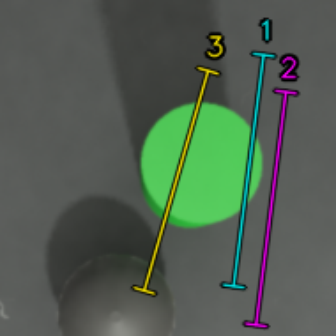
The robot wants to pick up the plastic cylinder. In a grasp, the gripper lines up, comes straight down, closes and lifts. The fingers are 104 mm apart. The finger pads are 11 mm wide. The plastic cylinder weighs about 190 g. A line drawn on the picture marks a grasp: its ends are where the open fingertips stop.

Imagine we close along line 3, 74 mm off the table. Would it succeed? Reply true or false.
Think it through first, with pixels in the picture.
Open fingertips: (144, 290) and (208, 70)
Way in: clear.
The fingers overlap it by 31 mm from their tips.
Width at the pads: 50 mm
Once gripped, the pads press on it about 10° from head-on.
Weight: about 190 g
Center of mass: (195, 171), 8 mm horizontally from the middle of where it's gripped
The pads can hold that.
Answer: true
